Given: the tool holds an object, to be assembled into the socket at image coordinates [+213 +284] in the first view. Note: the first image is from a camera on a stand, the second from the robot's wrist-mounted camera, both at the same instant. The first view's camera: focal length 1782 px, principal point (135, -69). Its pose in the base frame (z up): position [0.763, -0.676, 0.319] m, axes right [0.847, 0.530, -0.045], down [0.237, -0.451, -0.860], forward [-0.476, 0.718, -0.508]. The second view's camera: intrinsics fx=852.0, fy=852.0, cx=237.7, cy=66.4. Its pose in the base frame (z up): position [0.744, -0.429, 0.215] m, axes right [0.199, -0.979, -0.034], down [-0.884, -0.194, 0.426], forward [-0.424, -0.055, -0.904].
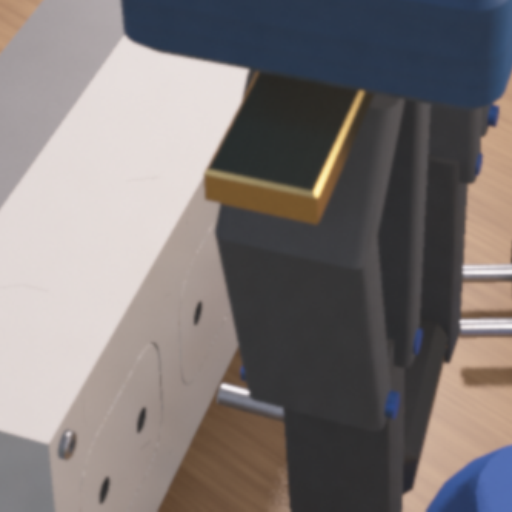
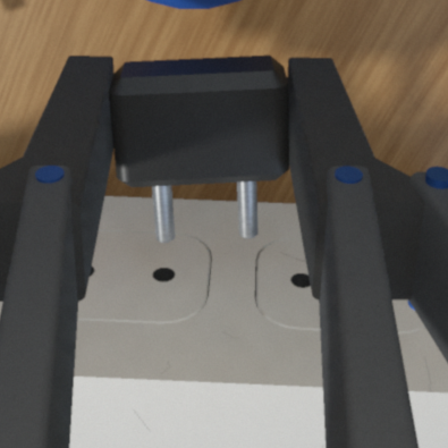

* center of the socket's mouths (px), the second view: (123, 272)
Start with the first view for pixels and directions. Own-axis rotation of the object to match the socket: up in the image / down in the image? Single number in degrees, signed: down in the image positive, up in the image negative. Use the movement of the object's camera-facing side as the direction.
-4
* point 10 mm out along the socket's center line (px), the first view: (256, 294)
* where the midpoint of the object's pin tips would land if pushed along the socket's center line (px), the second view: (206, 275)
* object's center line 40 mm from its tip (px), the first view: (422, 409)
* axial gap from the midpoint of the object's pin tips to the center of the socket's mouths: 11 mm
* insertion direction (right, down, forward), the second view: [-0.03, 0.90, 0.43]
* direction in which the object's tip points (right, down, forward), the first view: [-0.95, -0.20, 0.25]
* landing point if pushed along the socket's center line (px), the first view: (181, 345)
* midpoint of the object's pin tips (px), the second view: (207, 237)
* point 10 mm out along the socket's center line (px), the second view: (122, 238)
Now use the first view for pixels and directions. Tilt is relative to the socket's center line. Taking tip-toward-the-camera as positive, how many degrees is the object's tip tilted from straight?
6 degrees
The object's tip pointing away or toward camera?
toward
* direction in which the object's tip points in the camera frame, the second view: [0.04, 0.94, 0.34]
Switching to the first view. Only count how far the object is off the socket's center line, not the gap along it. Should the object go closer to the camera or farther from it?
Farther
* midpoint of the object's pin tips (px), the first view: (231, 358)
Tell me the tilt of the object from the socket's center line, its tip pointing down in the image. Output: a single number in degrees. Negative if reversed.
-1
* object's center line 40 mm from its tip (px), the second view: (198, 73)
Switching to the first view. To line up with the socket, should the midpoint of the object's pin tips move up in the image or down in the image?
up
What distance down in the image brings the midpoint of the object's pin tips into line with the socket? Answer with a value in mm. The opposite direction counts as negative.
-14
